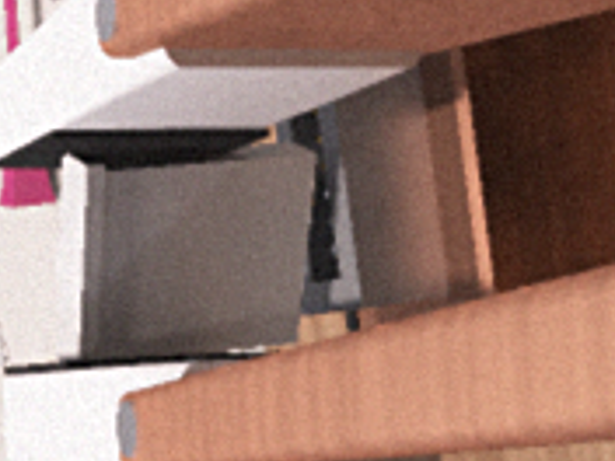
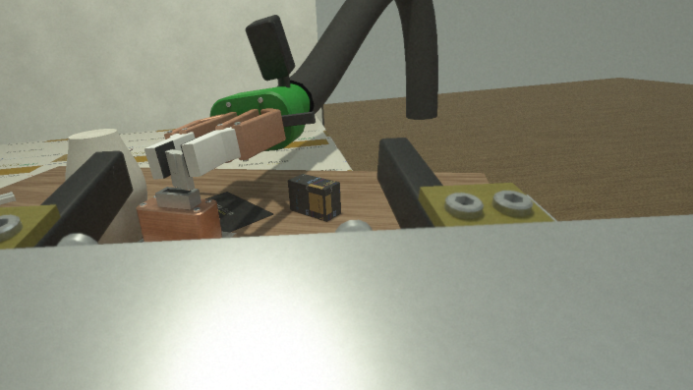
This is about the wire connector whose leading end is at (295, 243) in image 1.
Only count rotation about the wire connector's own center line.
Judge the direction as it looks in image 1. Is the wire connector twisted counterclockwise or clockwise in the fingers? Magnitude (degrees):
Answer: 23° clockwise
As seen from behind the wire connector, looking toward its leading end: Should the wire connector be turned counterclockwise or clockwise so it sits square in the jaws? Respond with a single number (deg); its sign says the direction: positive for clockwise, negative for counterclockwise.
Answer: -23
